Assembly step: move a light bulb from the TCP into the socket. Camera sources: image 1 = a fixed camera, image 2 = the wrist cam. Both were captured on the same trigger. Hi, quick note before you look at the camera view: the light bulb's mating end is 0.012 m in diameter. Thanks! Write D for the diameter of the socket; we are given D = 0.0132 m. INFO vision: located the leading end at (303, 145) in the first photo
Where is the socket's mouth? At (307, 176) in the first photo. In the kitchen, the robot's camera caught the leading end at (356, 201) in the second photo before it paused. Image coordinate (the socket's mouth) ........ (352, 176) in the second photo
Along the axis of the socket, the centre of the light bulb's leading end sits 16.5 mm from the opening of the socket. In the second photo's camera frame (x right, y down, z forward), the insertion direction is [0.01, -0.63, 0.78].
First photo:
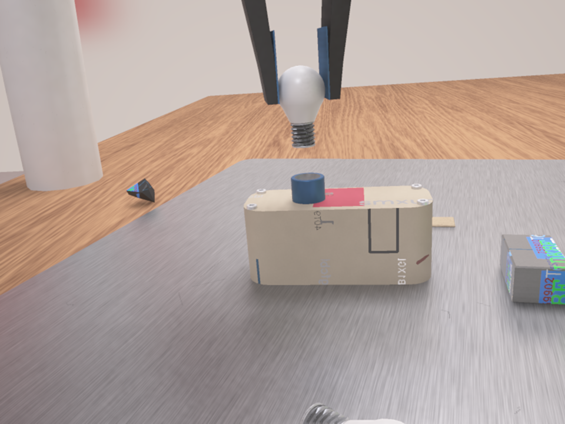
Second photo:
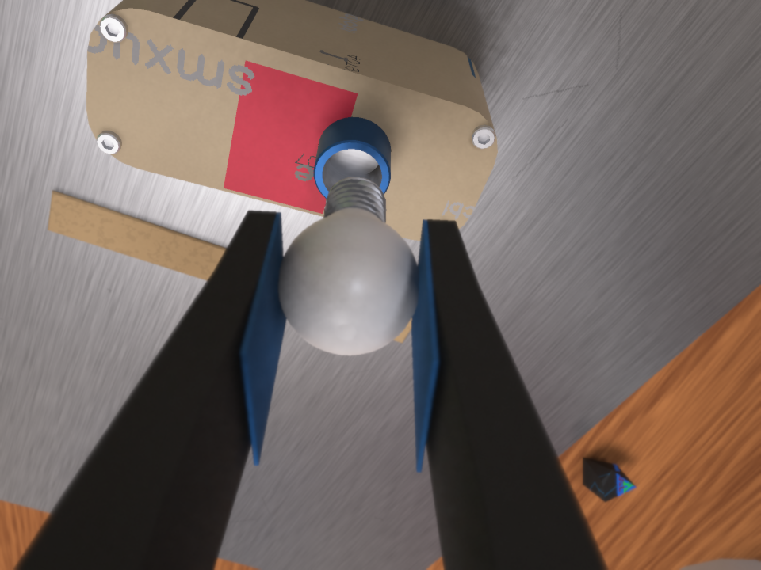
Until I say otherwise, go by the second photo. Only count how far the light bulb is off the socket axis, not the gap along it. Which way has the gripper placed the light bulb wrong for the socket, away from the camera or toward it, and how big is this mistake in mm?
Toward the camera, 3.7 mm.
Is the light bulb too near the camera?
Yes
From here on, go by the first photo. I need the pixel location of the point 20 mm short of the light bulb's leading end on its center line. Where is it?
(301, 104)
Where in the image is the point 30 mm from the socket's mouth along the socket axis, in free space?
(304, 116)
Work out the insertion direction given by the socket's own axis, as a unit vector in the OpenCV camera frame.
[0.07, 0.95, 0.31]
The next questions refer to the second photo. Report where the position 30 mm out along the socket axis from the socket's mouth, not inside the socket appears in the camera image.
(344, 256)
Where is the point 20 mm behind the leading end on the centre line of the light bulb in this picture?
(351, 262)
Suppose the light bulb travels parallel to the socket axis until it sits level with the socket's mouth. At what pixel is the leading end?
(359, 162)
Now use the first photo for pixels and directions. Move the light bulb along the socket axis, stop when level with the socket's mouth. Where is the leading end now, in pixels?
(305, 178)
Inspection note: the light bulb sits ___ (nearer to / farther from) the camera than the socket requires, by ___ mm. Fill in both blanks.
Nearer to, 3.8 mm
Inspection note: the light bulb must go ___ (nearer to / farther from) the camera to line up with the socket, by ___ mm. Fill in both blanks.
Farther from, 3.8 mm
